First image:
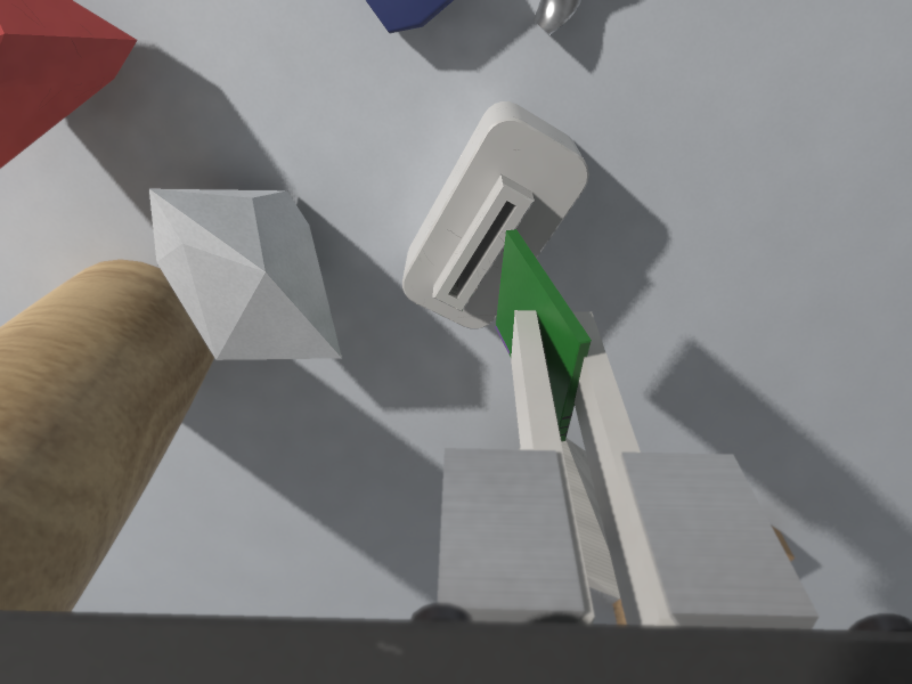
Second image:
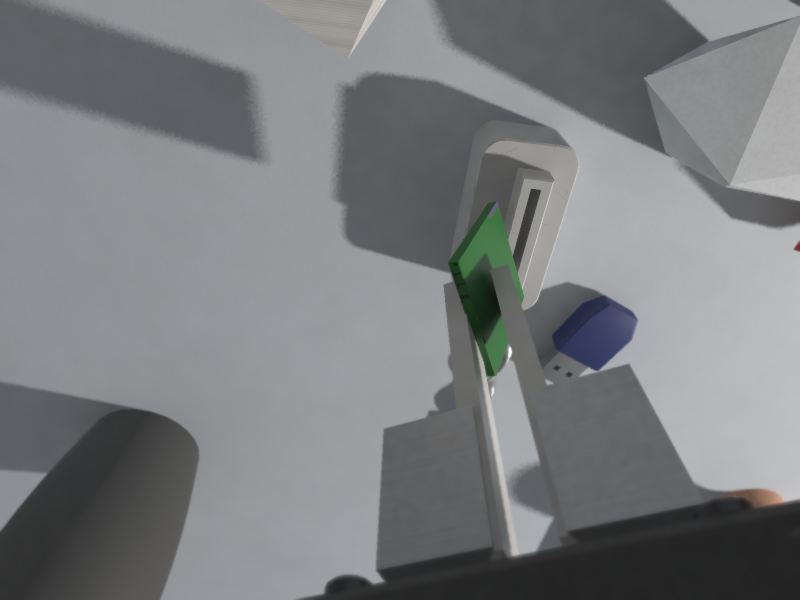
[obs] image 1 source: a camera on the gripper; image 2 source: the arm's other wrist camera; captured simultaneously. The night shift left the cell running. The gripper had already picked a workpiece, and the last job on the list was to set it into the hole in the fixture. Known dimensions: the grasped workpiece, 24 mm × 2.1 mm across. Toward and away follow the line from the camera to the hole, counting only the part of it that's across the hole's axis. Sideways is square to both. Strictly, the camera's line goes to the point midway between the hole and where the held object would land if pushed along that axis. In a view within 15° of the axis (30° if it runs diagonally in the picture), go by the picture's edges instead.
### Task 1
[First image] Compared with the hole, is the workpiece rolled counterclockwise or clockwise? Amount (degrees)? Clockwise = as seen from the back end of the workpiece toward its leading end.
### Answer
counterclockwise, 28 deg

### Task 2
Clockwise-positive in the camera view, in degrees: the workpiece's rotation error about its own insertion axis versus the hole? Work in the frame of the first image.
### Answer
-28°

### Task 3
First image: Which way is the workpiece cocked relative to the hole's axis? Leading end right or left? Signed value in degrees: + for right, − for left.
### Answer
-16

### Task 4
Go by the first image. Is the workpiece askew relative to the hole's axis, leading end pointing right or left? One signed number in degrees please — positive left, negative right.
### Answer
16

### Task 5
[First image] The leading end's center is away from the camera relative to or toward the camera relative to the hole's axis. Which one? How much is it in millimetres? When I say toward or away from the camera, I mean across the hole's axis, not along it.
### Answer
away, 2.9 mm

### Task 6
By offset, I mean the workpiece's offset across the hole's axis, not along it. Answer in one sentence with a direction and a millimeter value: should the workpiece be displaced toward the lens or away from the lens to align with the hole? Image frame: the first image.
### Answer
It should be displaced 2.9 mm toward the lens.

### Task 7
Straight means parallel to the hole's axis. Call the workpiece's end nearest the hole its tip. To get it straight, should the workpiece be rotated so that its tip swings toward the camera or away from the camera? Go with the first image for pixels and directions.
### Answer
Away from the camera

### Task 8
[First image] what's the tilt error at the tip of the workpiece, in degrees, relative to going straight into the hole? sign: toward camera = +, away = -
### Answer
+12°

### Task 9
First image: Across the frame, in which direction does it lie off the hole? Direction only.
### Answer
right

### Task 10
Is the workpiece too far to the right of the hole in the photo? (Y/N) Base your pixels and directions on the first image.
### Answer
Y
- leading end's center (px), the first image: x=504, y=281
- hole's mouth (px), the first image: x=481, y=252
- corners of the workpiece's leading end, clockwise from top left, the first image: x=505, y=230, x=516, y=228, x=504, y=325, x=495, y=327
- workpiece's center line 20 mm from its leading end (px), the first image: x=543, y=347
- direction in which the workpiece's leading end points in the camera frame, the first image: [-0.28, -0.66, 0.70]
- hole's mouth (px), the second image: x=522, y=236
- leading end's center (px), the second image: x=506, y=251
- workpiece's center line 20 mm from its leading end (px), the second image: x=487, y=291
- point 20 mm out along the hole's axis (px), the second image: x=540, y=279
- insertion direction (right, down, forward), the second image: [0.02, -0.55, 0.84]
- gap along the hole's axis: 8.4 mm
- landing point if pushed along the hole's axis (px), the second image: x=501, y=234
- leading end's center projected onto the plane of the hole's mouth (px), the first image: x=502, y=263
